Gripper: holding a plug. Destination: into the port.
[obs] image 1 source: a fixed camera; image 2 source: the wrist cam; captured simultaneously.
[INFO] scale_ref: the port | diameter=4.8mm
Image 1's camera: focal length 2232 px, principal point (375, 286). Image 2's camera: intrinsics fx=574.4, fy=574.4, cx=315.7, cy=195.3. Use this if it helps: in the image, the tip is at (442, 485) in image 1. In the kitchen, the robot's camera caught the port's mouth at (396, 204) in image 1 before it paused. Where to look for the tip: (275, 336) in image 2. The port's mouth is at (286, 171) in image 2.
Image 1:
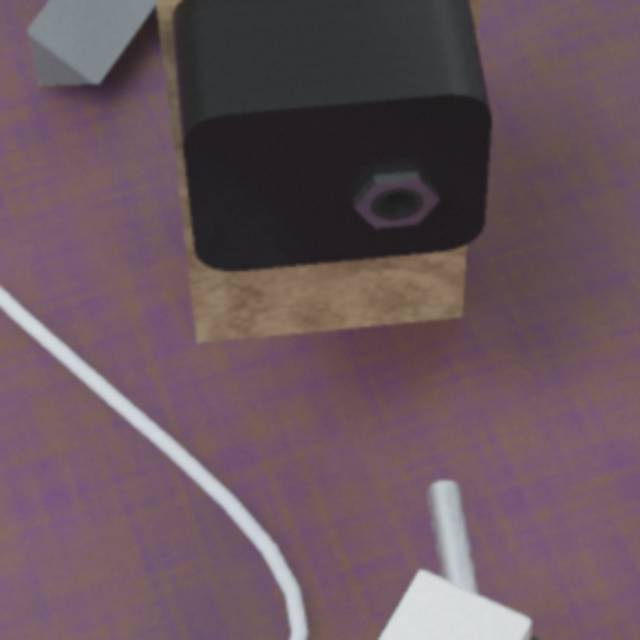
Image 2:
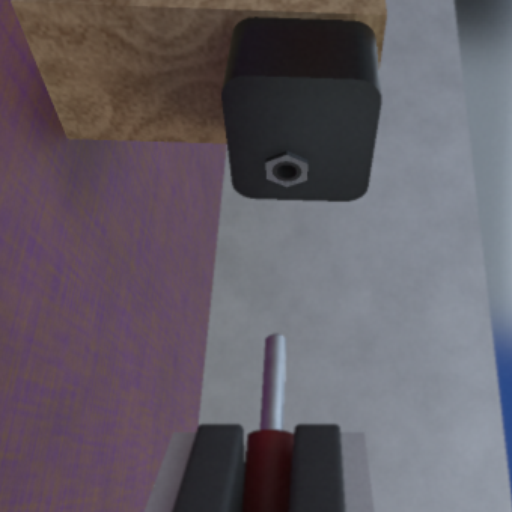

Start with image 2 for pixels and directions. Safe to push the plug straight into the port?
Yes. It's lined up and straight, so push it straight in.
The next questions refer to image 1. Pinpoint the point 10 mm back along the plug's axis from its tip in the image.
(455, 559)
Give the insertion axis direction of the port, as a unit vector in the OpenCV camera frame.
[-0.12, -0.82, 0.56]
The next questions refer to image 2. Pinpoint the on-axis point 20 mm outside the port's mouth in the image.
(282, 241)
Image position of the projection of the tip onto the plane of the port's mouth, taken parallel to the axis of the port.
(286, 172)
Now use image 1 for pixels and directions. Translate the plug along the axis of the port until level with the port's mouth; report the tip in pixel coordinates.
(398, 204)
